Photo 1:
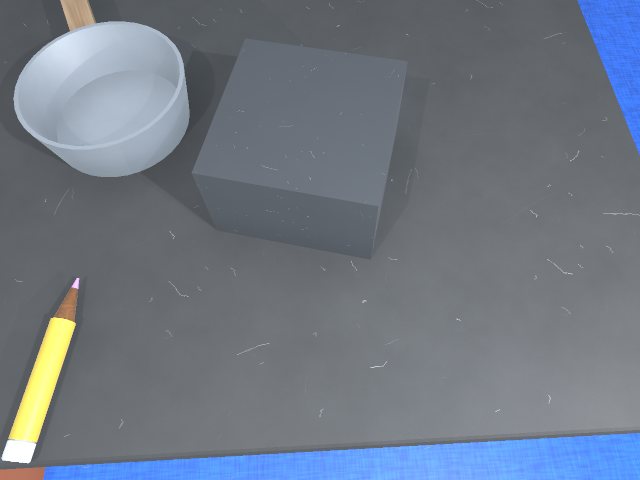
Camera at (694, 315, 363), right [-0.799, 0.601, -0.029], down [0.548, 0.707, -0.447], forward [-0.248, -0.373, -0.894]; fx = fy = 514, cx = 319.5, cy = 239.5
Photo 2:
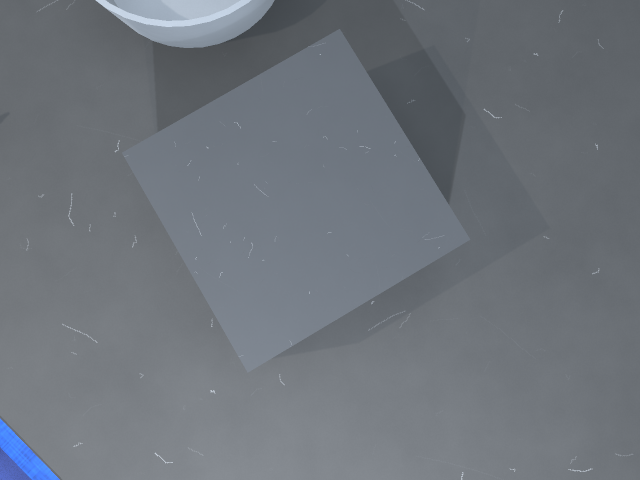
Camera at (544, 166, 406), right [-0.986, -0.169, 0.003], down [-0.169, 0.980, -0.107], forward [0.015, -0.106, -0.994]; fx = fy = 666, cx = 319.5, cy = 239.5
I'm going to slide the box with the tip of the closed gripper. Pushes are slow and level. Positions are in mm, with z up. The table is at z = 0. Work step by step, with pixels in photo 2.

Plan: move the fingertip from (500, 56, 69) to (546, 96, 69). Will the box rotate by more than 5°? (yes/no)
Center of mass: (297, 208)
Path: (438, 117) to (338, 175)
The line of the push goes through the center of mass.
That leaves almost no lever to turn it.
Answer: no
